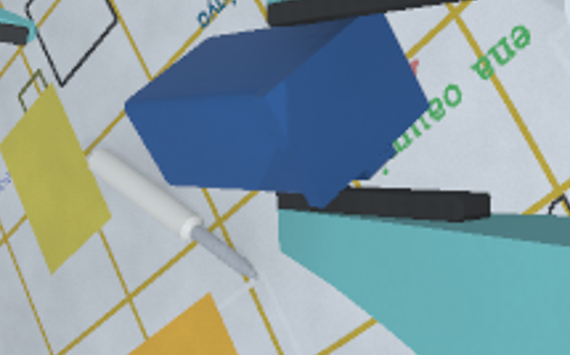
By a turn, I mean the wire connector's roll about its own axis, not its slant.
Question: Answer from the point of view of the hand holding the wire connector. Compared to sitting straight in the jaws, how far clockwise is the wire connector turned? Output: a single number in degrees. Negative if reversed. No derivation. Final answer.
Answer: -31.1
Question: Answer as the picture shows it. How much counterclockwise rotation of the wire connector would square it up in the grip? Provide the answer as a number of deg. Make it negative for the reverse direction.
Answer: -31.1
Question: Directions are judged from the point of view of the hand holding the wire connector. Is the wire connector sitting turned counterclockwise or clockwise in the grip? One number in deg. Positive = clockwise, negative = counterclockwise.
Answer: -31.1
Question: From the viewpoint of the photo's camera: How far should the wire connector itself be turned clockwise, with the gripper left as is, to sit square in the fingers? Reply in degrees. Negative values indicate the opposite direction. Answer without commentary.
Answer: 31.1
